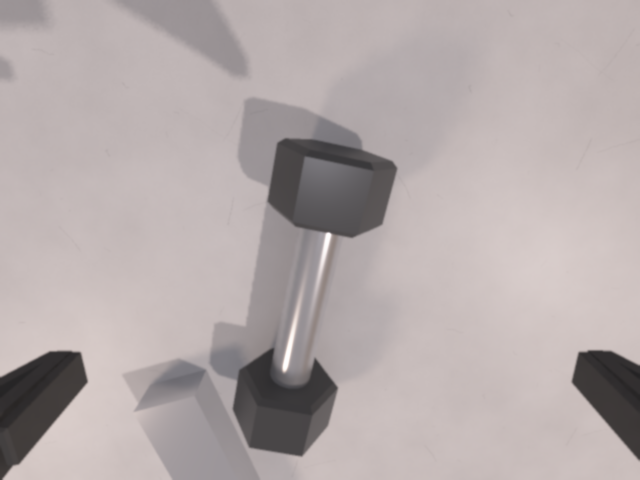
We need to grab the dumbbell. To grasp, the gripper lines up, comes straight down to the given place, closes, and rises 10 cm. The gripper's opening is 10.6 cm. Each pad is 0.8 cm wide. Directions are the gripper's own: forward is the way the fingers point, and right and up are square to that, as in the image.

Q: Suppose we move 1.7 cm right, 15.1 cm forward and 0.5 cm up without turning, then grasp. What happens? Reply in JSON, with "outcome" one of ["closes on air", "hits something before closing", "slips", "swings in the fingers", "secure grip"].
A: {"outcome": "swings in the fingers"}

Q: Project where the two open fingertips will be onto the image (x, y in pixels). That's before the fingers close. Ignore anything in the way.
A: (262, 192) and (451, 190)

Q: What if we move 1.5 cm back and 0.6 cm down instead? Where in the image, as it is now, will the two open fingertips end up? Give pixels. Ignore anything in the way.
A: (49, 440) and (612, 441)

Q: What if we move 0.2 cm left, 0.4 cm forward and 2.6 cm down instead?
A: (106, 443) and (532, 444)

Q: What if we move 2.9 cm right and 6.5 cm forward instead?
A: (263, 256) and (552, 255)

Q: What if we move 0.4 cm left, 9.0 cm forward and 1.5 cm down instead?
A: (198, 267) and (439, 266)
